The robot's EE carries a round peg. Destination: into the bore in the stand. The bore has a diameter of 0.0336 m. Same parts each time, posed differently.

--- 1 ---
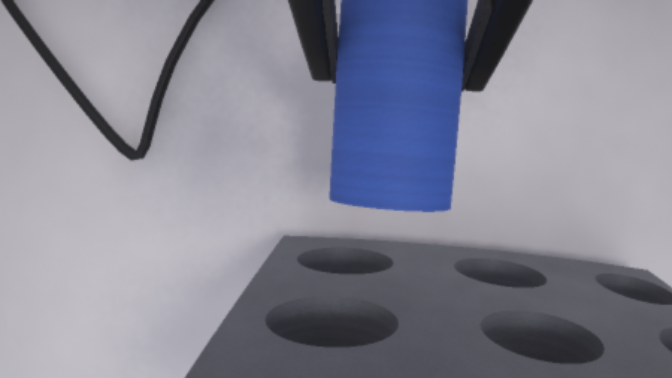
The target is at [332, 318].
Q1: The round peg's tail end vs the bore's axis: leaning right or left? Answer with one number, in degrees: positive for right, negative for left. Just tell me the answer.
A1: 1

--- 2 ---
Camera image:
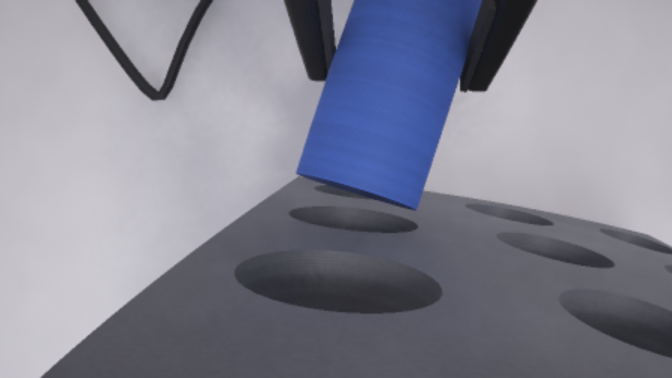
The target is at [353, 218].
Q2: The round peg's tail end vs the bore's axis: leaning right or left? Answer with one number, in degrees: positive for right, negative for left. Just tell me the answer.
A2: 11

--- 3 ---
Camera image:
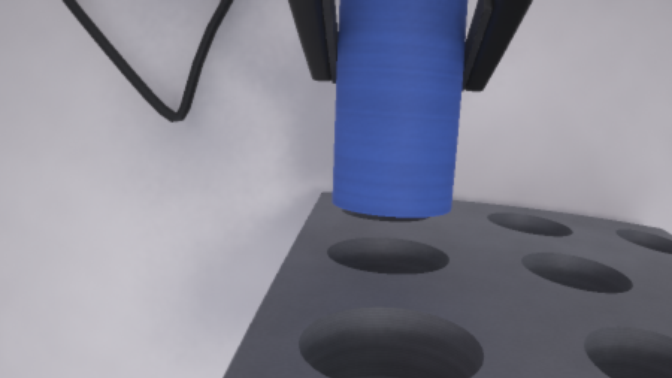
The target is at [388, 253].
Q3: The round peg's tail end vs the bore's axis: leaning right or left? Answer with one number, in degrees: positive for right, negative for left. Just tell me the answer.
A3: 0

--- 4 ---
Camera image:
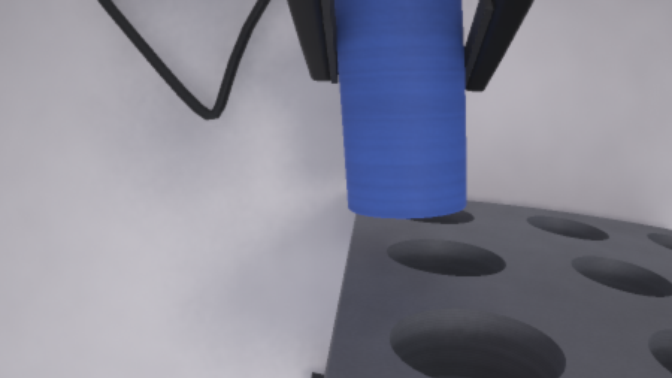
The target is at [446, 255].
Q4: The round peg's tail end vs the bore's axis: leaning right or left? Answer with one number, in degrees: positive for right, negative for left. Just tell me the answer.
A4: -6

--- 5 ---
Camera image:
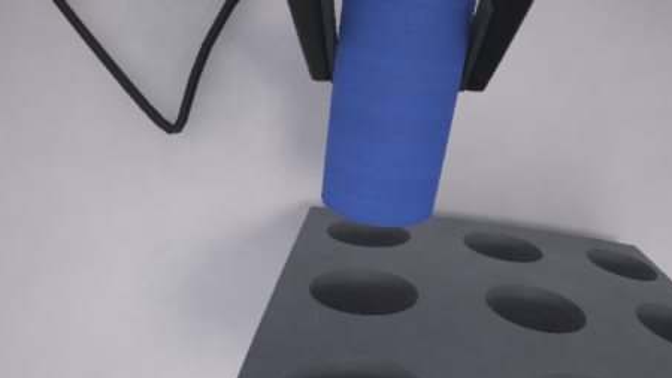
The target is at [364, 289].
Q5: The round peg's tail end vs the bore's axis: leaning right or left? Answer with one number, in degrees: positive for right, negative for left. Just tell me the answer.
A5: 4
